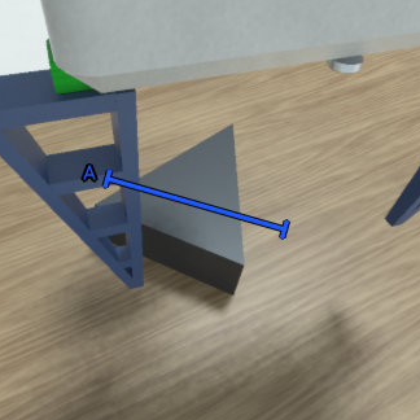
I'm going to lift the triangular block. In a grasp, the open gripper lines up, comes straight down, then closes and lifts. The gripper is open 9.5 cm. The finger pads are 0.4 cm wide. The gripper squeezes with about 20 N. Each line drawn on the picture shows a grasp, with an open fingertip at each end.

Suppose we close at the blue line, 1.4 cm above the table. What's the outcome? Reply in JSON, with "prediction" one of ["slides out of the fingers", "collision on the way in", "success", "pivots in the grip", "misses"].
{"prediction": "success"}
